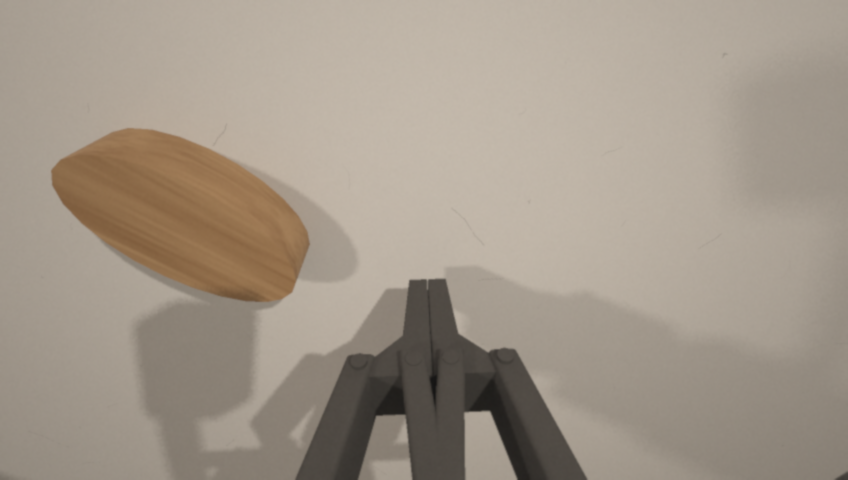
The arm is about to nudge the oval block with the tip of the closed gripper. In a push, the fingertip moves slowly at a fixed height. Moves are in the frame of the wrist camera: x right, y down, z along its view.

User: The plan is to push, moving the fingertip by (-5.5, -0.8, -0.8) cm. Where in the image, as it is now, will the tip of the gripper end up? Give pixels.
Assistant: (267, 278)

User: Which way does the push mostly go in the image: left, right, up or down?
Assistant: left

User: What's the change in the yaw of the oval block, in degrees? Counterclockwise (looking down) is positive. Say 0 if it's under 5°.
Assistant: -10

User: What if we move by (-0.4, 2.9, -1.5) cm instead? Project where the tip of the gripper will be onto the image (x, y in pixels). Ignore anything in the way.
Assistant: (416, 395)

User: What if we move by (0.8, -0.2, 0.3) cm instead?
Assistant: (449, 292)

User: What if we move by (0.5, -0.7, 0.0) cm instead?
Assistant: (442, 281)
